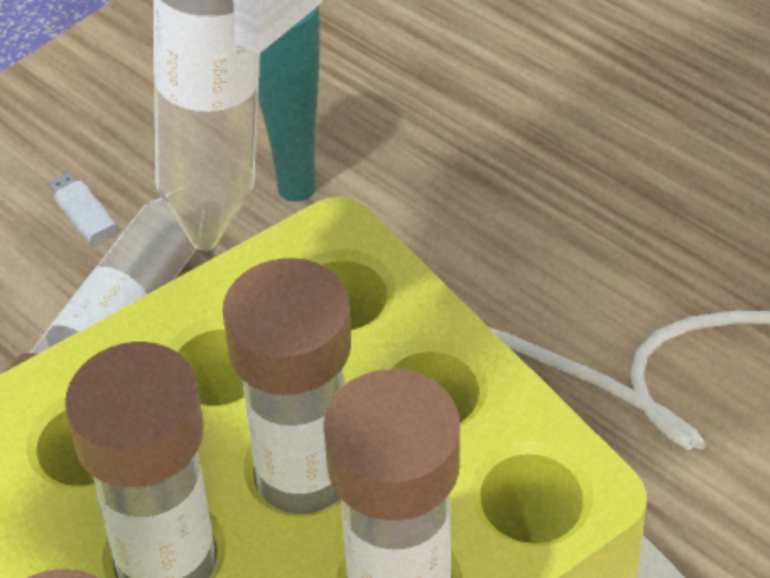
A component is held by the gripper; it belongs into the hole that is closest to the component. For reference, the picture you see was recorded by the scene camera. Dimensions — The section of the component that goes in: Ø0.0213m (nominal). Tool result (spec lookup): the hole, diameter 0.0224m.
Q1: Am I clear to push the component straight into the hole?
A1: Not yet. Swing the component's top 7° to the left, pivoting on its tip. Move the component 1.1 mm to the left and 2.5 mm toward the viewer. Then slide it straight in.
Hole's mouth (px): (217, 361)
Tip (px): (204, 242)
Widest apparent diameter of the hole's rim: 95 px
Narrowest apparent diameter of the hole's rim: 75 px
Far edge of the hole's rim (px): (212, 325)
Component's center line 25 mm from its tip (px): (205, 159)
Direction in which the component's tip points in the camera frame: [-0.05, 0.79, 0.61]
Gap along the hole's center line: 38.5 mm
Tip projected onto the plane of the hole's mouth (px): (220, 352)
